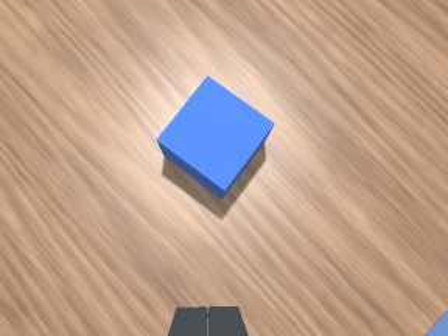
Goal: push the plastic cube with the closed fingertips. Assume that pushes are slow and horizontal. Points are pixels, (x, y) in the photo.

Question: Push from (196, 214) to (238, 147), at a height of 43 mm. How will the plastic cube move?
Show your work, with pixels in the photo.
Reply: In the photo, it goes mostly up.
The center of mass is at (215, 141). Projected to the push's height, it's at (215, 135).
The push's line passes right of the center of mass.
Pushing up, right of the center of mass, turns it counterclockwise.
Answer: It slides, and turns counterclockwise by about 40° (seen from above).
